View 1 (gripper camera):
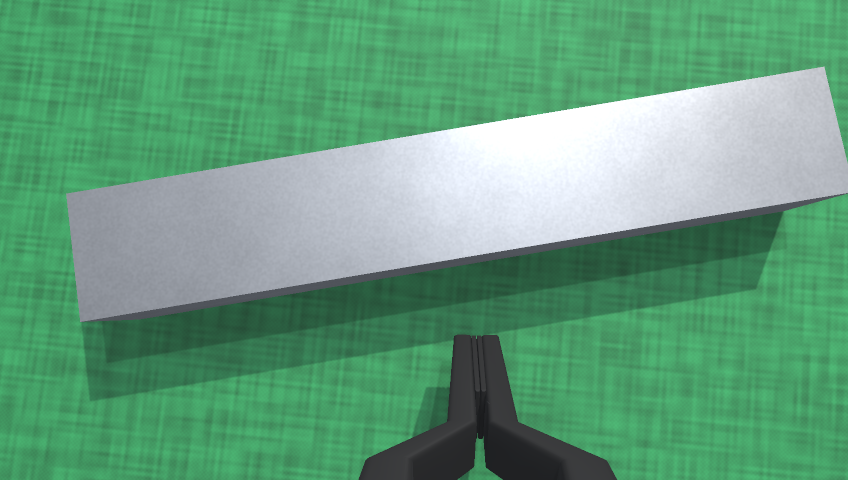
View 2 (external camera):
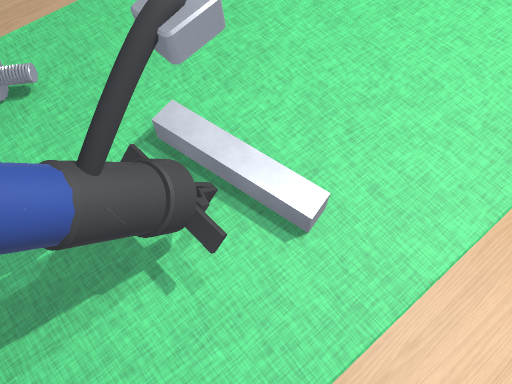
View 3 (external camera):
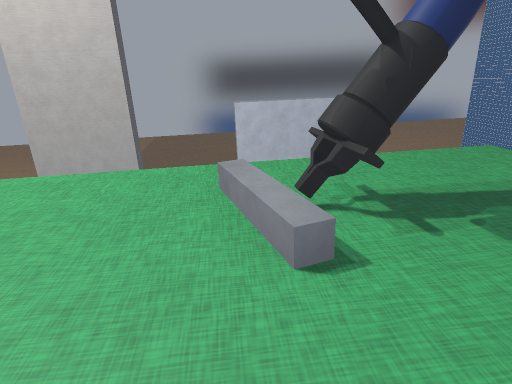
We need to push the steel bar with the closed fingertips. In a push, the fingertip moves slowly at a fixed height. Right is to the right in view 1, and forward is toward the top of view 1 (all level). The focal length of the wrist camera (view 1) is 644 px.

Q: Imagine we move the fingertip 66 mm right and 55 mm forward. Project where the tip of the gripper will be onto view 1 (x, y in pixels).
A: [740, 132]

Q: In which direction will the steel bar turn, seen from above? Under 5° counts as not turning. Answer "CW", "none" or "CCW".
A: CCW
